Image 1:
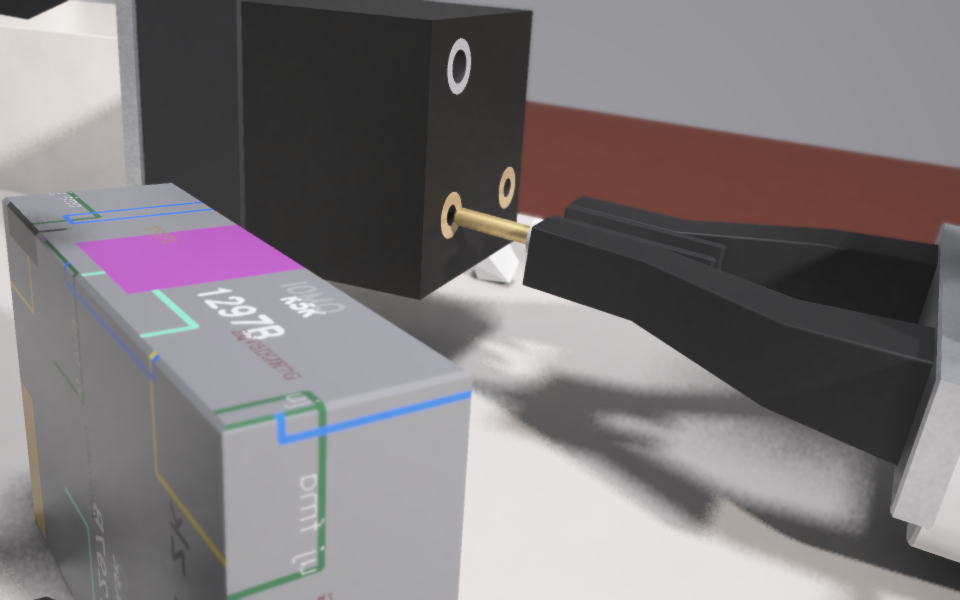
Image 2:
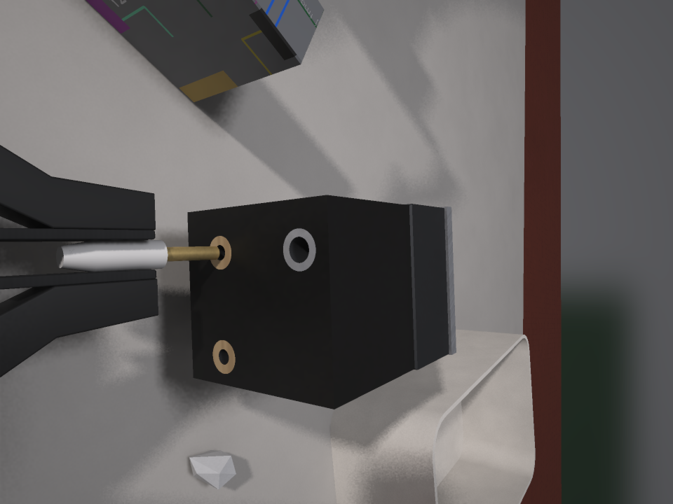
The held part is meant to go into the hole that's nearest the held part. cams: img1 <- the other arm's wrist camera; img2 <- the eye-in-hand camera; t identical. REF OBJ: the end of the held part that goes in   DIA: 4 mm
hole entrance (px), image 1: (451,215)
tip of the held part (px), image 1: (456,215)
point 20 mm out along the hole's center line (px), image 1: (537,230)
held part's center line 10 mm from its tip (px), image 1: (498,227)
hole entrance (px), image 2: (220,252)
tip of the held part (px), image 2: (217,252)
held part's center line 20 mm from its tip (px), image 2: (153,254)
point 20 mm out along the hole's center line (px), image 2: (160,254)
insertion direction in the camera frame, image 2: [0.59, -0.02, 0.80]
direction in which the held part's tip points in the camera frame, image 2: [0.66, -0.02, 0.75]
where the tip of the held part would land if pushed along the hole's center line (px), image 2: (220,252)
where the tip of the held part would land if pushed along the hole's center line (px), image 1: (451,214)

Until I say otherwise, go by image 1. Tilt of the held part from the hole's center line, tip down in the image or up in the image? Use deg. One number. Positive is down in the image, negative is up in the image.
-5

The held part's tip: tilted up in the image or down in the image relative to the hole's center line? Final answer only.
up

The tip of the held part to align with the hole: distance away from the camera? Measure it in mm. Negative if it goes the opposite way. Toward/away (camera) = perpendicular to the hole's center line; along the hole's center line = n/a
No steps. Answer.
0.0

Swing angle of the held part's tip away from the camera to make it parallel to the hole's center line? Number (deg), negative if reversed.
1
